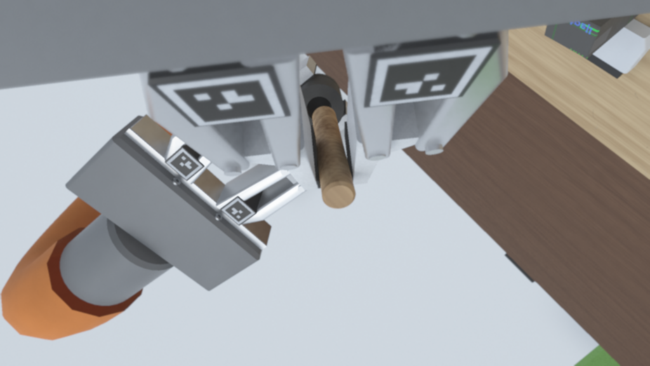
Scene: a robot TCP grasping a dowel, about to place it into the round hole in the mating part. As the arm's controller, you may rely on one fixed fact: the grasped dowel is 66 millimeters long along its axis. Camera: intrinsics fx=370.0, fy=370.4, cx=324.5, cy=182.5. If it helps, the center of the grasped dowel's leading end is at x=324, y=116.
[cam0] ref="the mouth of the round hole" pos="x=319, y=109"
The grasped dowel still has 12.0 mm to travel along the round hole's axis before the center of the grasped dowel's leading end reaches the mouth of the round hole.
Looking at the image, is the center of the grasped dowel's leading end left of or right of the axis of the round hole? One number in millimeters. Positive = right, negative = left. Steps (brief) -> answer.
Tip at x=324, y=116, round hole at x=319, y=109
Gap along the axis ≈ 12.0 mm
Pushed straight in, it lands at x=323, y=108
Its miss has a component of 4.2 px right
Scale that way ≈ 1.95 px/mm
Offset = 4.2 / 1.95 = 2.2 mm
=> 2.2

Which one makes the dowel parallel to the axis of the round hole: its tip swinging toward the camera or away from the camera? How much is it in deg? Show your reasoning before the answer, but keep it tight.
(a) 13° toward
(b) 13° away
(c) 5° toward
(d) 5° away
Tip at x=324, y=116
50 mm back along its center line: x=334, y=171
If it were straight, that would be at x=327, y=162
The difference has a component of 9.7 px away from the camera
At about 2.42 px/mm, that's 9.7 / 2.42 = 4.0 mm
Its back end leans asin(4.0 / 50) = 5° that way, so its tip points toward the camera
=> d

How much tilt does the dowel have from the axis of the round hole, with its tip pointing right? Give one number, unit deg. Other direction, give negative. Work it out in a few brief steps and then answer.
Tip at x=324, y=116
50 mm back along its center line: x=334, y=171
If it were straight, that would be at x=327, y=162
The difference has a component of 6.1 px right
At about 2.71 px/mm, that's 6.1 / 2.71 = 2.3 mm
Its back end leans asin(2.3 / 50) = 3° that way, so its tip points left
=> -3

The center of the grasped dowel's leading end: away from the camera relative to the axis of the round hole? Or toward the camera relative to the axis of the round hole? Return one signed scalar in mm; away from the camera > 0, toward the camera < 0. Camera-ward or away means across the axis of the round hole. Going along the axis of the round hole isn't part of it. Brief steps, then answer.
Tip at x=324, y=116, round hole at x=319, y=109
Gap along the axis ≈ 12.0 mm
Pushed straight in, it lands at x=323, y=108
Its miss has a component of 0.0 px toward the camera
Scale that way ≈ 1.89 px/mm
Offset = 0.0 / 1.89 = 0.0 mm
=> 0.0

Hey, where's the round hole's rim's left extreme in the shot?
x=306, y=109

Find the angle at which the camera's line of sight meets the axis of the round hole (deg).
18°

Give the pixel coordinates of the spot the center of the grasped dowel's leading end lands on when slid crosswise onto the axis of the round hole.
x=319, y=116
